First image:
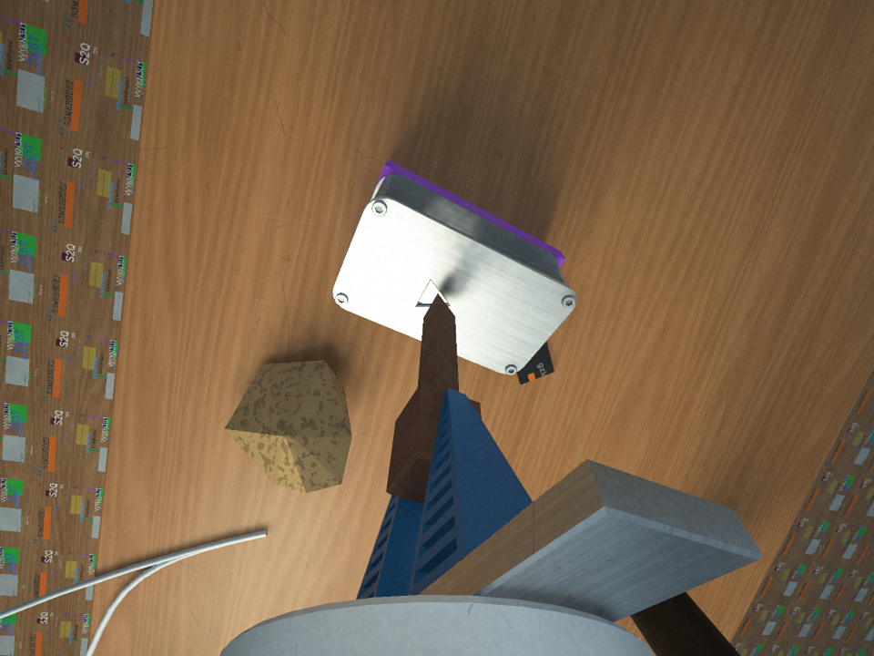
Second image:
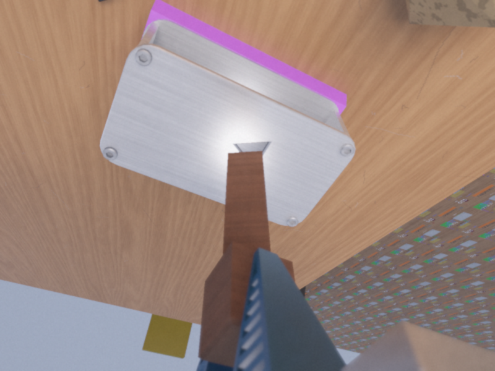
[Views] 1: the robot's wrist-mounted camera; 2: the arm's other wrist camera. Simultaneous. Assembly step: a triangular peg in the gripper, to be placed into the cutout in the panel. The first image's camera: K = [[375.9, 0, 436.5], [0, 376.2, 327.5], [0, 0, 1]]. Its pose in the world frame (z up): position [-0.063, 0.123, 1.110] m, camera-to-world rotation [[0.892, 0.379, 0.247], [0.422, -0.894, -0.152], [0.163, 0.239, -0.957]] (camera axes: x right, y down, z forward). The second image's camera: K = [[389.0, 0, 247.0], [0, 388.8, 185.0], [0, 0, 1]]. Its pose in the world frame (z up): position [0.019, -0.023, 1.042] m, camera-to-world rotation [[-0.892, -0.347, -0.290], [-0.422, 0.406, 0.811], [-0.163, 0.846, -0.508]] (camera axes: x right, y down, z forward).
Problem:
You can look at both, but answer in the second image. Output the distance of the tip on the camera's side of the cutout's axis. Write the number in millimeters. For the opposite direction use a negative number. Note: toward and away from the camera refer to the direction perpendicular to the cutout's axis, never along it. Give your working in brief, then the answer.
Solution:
The second image: tip at (245, 160), cutout at (252, 152)
The first image: tip at (438, 309), cutout at (431, 297)
Let g be the gap along the axis, d the offset away from the second image's camera, and s the offset to the right in the second image
s ≈ -3.2 mm
In the second image it looks 3.1 mm out along the axis: 0.54 g + 0.84 d + 0.01 s = 3.1
In the first image it looks 4.7 mm out along the axis: 0.52 g - 0.85 d + 0.09 s = 4.7
Solving: g = 7.6 mm, d = -1.2 mm
So: +1.2
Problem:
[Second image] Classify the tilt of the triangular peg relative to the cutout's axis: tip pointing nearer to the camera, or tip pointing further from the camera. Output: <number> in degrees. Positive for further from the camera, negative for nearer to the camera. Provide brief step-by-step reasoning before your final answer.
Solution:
If it were straight, the triangular peg would be seen about 33° from end-on
It's seen about 34° from end-on
Its tail end leans 34 - 33 = 1° further from the camera, so its tip points nearer to the camera
So: -1
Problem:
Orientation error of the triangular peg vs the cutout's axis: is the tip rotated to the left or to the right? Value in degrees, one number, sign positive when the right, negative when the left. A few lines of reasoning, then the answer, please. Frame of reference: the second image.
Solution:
Tip at (245, 160)
50 mm back along its center line: (247, 248)
If it were straight, that would be at (248, 247)
The difference has a component of 1.6 px to the left
At about 3.15 px/mm, that's 1.6 / 3.15 = 0.5 mm
Its tail end leans asin(0.5 / 50) = 1° that way, so its tip points to the right
So: +1
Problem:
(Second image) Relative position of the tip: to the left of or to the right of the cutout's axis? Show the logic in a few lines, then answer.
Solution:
Tip at (245, 160), cutout at (252, 152)
Gap along the axis ≈ 7.8 mm
Pushed straight in, it lands at (245, 150)
Its miss has a component of 7.4 px to the left
Scale that way ≈ 2.29 px/mm
Offset = 7.4 / 2.29 = 3.2 mm
So: Left
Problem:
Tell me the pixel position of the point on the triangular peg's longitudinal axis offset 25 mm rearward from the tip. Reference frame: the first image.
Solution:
(438, 343)
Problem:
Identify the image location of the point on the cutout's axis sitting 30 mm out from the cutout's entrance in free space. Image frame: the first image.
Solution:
(429, 337)
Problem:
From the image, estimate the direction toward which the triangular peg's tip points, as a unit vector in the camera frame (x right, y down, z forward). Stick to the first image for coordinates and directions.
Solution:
[0.01, -0.58, 0.82]
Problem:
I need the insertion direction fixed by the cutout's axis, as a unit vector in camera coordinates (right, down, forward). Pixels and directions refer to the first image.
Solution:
[0.02, -0.59, 0.81]
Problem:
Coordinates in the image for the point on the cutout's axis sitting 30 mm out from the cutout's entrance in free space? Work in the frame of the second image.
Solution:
(255, 194)
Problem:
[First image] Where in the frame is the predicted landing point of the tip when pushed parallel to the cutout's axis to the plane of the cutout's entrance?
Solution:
(439, 299)
